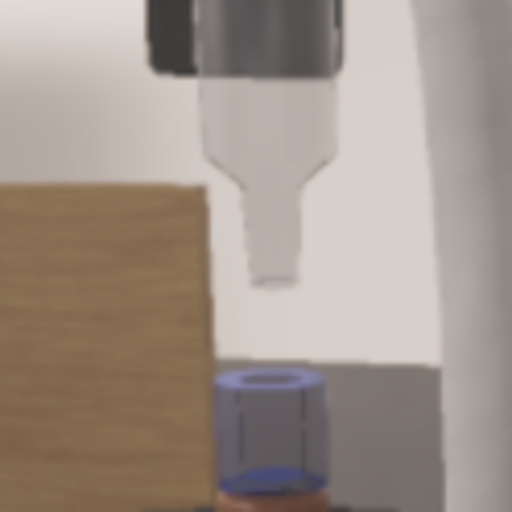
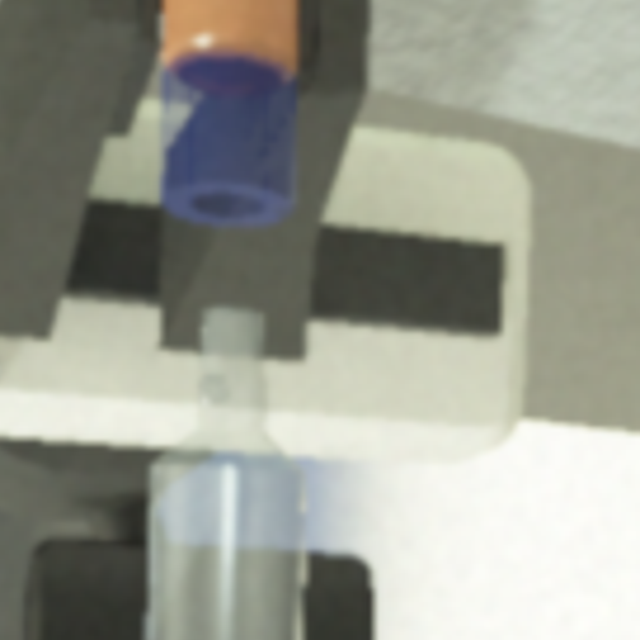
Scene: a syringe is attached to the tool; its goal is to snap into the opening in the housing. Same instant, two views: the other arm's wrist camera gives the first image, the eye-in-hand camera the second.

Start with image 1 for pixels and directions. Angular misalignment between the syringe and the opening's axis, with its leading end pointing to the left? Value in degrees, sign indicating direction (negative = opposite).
0
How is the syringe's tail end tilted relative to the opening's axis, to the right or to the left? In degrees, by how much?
0°
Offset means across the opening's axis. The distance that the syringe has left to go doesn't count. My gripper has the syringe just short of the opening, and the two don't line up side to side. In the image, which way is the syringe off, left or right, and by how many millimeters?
Right, 0.7 mm
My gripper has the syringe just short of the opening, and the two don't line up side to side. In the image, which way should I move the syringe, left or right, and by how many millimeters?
Left, 0.7 mm
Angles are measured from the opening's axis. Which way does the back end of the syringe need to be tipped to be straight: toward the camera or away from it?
The back end needs to be tipped away from the camera.
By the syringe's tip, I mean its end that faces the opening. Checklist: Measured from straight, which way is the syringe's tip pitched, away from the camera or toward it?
The tip is pitched 8° away from the camera.
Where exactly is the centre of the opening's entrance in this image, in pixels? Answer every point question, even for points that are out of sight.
(270, 378)
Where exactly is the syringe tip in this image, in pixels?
(274, 284)
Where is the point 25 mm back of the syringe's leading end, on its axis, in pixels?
(265, 21)
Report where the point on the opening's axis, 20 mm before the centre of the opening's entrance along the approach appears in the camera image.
(264, 173)
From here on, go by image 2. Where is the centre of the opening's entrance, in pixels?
(227, 205)
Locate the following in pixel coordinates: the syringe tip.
(234, 312)
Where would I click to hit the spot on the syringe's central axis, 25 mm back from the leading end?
(225, 614)
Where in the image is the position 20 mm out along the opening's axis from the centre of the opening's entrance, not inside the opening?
(223, 444)
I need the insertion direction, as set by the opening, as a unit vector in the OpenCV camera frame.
[0.02, -1.00, 0.02]
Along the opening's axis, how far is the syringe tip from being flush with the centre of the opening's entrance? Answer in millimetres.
9.2 mm
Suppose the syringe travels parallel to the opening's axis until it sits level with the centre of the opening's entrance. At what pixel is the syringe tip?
(236, 201)
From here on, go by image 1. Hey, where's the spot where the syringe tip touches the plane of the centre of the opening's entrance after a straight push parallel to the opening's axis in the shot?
(277, 376)
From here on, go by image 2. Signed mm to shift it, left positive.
0.7 mm
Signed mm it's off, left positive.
-0.7 mm
